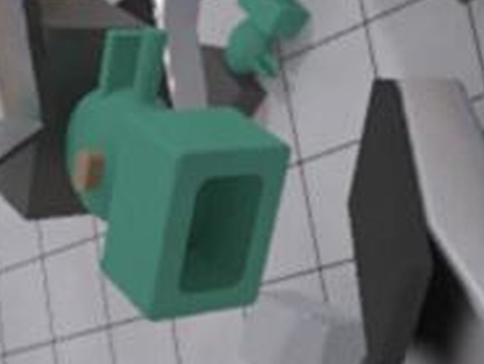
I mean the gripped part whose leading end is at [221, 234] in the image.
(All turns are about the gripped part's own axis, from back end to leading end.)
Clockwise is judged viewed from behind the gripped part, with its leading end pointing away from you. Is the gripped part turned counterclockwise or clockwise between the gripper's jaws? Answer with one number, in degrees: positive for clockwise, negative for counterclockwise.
10.9
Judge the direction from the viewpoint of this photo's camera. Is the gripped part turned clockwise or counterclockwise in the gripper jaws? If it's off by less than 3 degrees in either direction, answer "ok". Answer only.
Counterclockwise
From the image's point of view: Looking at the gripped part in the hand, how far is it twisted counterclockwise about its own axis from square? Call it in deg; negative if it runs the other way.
10.9
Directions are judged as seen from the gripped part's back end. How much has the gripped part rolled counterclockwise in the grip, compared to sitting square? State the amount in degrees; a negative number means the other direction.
-10.9
